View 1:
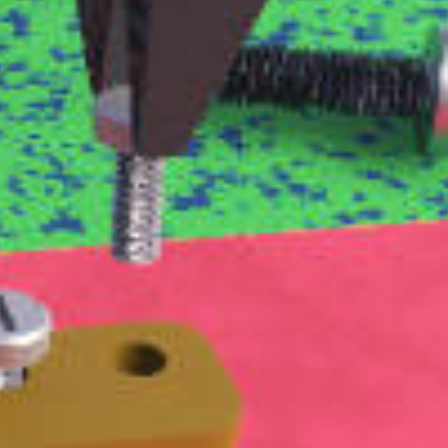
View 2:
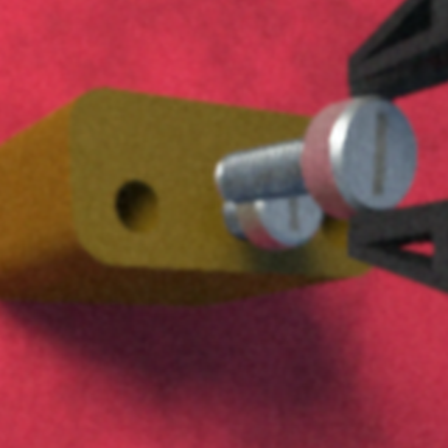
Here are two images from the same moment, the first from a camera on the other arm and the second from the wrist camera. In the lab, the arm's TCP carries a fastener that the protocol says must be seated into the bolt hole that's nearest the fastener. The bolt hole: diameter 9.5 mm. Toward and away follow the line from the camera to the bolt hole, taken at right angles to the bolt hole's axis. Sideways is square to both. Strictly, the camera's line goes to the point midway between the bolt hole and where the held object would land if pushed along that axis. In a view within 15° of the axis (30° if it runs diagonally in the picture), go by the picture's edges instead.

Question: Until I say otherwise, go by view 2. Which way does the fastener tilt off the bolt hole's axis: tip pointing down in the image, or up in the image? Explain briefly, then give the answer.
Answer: Tip at [234, 178]
20 mm back along its center line: [344, 160]
If it were straight, that would be at [343, 139]
The difference has a component of 20.4 px down in the image
At about 7.56 px/mm, that's 20.4 / 7.56 = 2.7 mm
Its tail end leans asin(2.7 / 20) = 8° that way, so its tip points up in the image
So: Up
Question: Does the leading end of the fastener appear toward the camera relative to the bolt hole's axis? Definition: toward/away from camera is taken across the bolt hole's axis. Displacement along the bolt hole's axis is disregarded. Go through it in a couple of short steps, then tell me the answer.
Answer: View 2: tip at [234, 178], bolt hole at [137, 206]
View 1: tip at [134, 255], bolt hole at [137, 358]
Let g be the gap along the axis, d the offset away from view 2's camera, and s the offset downward in view 2
s ≈ 1.2 mm
In view 2 it looks 14.7 mm out along the axis: 0.64 g + 0.77 d = 14.7
In view 1 it looks 16.0 mm out along the axis: 0.82 g - 0.38 d + 0.43 s = 16.0
Solving: g = 20.0 mm, d = 2.5 mm
So: No
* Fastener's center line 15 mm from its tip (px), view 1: [139, 165]
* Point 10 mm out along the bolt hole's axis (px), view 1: [144, 308]
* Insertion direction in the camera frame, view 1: [-0.07, 0.79, 0.61]
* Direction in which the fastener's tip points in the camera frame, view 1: [-0.02, 0.87, 0.50]
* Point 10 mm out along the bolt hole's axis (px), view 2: [176, 192]
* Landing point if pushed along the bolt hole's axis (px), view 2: [151, 209]
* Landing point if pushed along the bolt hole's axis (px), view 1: [121, 359]
